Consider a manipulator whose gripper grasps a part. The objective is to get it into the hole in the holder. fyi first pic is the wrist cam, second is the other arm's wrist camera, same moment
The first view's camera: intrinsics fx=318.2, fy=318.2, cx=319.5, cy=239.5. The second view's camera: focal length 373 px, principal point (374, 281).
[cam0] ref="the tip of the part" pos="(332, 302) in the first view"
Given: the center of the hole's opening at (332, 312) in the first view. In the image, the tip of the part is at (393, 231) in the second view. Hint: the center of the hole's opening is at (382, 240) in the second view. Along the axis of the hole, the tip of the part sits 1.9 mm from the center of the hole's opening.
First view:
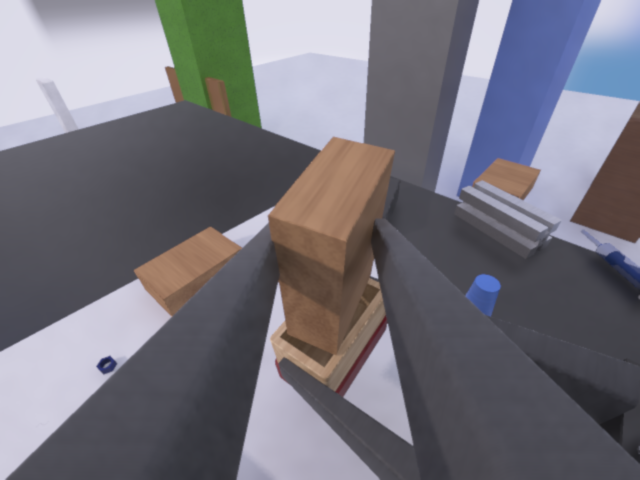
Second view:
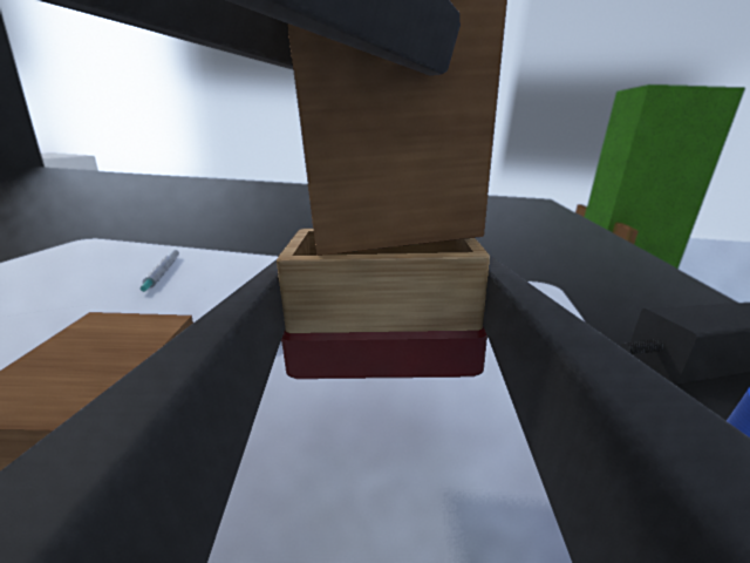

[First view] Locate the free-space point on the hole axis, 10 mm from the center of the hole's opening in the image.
(331, 299)
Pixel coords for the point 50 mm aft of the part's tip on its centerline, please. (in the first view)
(336, 227)
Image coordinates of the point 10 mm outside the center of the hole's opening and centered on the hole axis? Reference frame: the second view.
(381, 206)
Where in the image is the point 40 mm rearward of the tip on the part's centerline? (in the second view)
(390, 76)
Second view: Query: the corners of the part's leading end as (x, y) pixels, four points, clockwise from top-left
(313, 227), (452, 212), (483, 237), (317, 256)
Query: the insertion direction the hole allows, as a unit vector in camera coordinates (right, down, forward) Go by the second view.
[0.02, 0.92, 0.39]
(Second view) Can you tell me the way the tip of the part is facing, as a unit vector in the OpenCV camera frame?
[0.04, 0.88, 0.47]
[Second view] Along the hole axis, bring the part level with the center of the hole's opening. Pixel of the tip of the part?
(393, 238)
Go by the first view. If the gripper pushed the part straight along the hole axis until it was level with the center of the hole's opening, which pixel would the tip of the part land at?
(332, 304)
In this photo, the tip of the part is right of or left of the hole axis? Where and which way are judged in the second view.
Right
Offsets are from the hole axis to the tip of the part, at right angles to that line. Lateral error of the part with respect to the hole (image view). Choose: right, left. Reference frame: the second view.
Right
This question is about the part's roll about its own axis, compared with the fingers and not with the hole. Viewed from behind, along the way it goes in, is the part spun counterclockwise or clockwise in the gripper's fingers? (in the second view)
clockwise
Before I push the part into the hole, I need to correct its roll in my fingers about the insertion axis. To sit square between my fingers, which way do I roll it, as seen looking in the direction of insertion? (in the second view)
Counterclockwise
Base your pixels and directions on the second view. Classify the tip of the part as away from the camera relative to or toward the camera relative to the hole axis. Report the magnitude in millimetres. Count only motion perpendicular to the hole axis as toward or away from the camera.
Away, 2 mm
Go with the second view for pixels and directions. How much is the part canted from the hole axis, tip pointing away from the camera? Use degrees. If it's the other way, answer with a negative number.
5
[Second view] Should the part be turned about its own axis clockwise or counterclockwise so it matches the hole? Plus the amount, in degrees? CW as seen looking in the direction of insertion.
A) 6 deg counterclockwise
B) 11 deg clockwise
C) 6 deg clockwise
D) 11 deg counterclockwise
B
